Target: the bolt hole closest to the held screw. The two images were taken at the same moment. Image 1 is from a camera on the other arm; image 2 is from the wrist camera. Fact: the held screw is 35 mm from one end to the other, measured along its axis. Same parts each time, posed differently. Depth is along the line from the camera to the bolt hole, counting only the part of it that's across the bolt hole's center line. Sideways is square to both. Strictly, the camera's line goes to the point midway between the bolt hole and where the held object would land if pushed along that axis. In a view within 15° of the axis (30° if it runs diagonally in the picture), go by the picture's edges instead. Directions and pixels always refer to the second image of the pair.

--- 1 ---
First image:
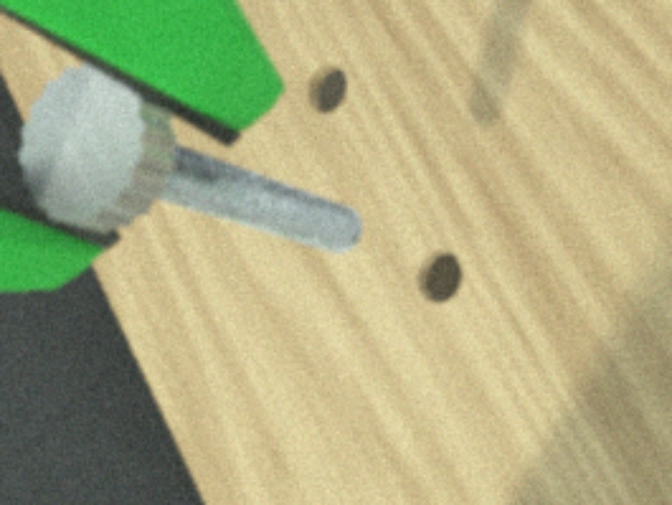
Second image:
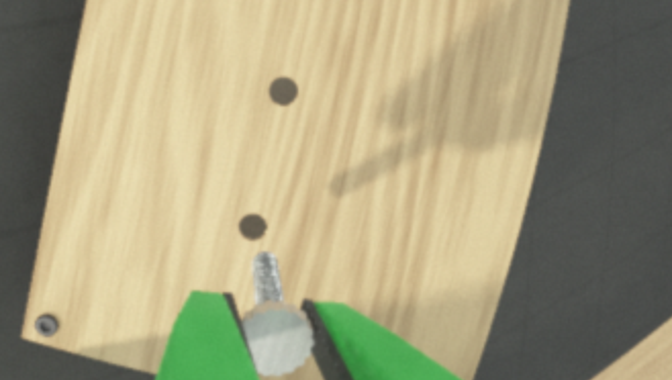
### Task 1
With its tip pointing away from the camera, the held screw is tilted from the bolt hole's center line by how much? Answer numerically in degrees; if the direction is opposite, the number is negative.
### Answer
-3

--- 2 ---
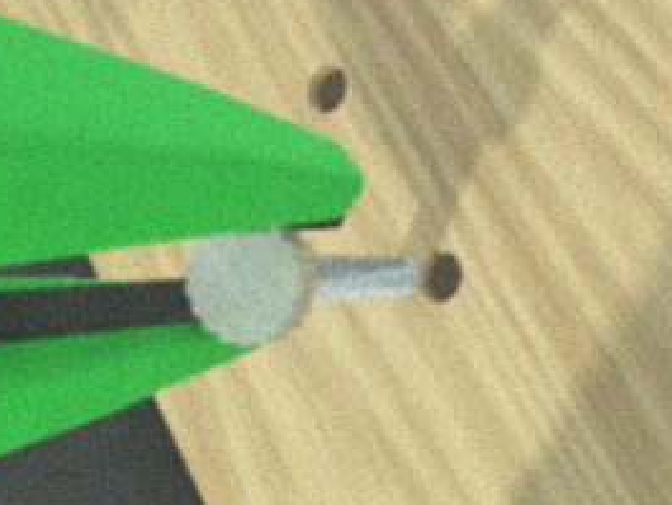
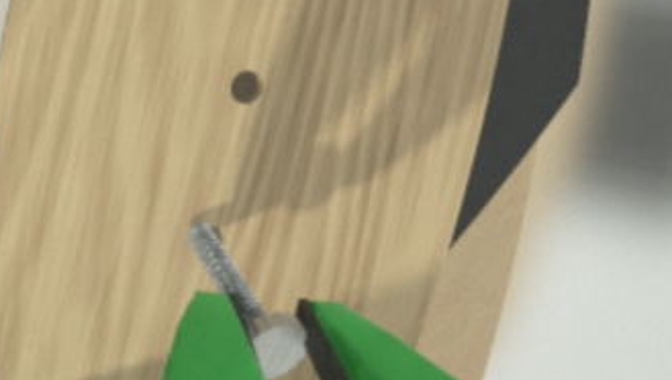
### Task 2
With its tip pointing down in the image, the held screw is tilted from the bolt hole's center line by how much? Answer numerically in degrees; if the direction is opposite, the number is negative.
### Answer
-13

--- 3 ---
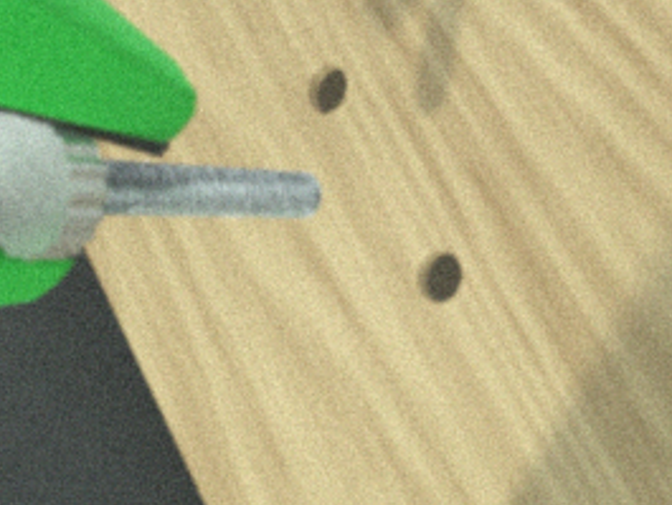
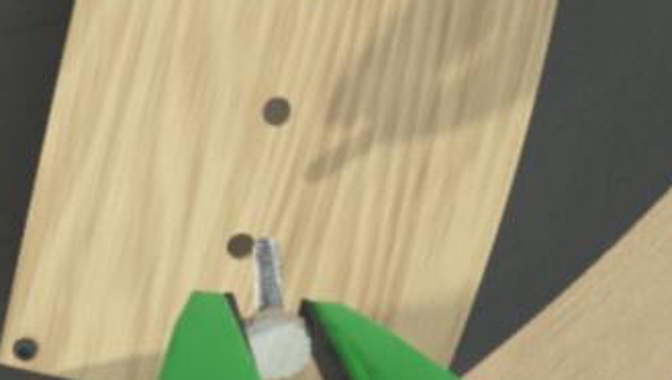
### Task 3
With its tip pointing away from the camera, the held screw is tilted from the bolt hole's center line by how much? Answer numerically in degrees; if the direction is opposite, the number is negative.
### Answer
-3

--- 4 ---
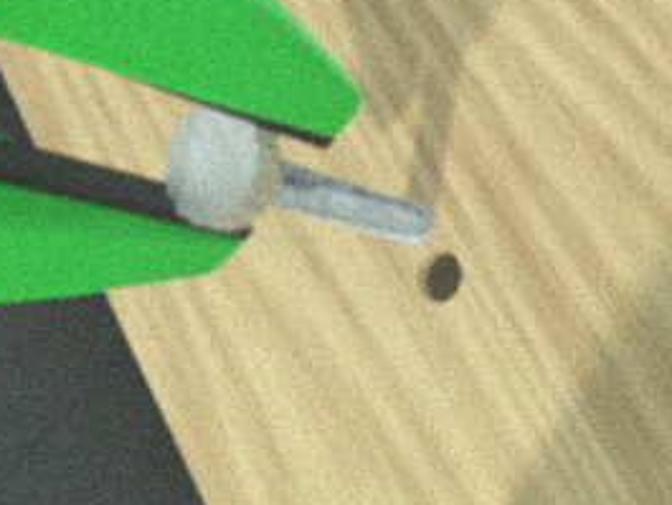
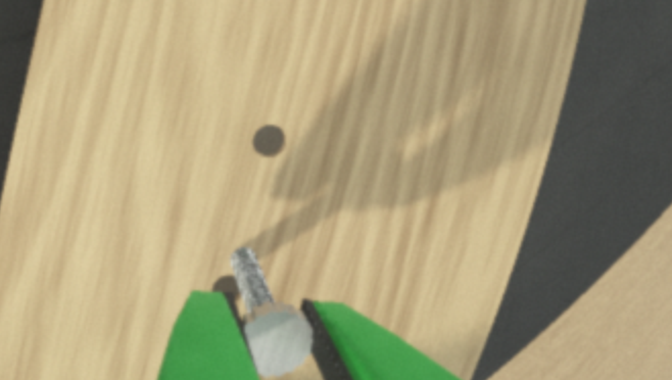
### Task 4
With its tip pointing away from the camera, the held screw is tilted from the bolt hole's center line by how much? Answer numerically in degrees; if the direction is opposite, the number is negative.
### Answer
0

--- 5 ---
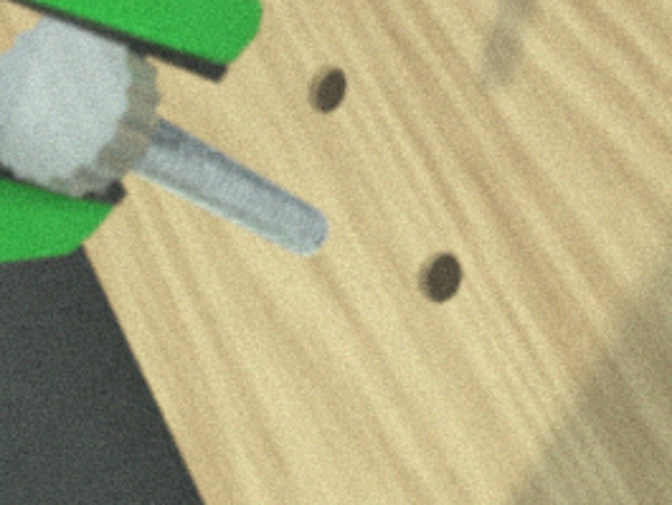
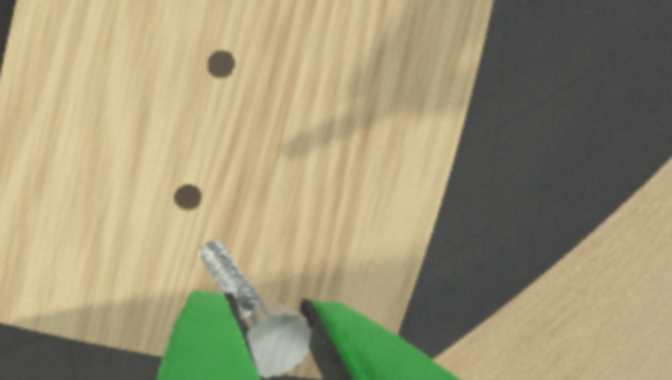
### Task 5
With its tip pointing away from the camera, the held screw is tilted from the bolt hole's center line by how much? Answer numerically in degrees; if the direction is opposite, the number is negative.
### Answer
-7
